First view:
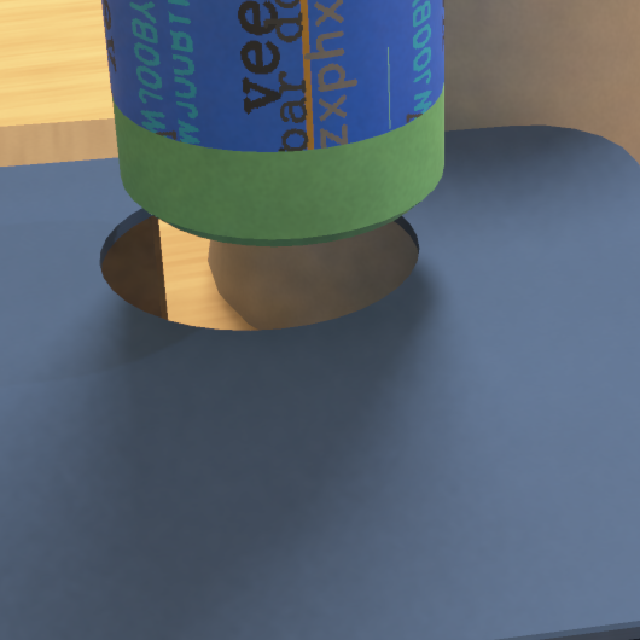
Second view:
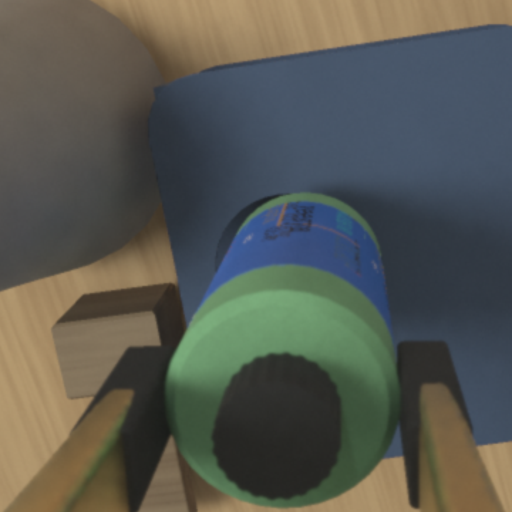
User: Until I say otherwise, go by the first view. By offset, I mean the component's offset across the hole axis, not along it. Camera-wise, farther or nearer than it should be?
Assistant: Nearer
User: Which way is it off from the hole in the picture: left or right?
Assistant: Right
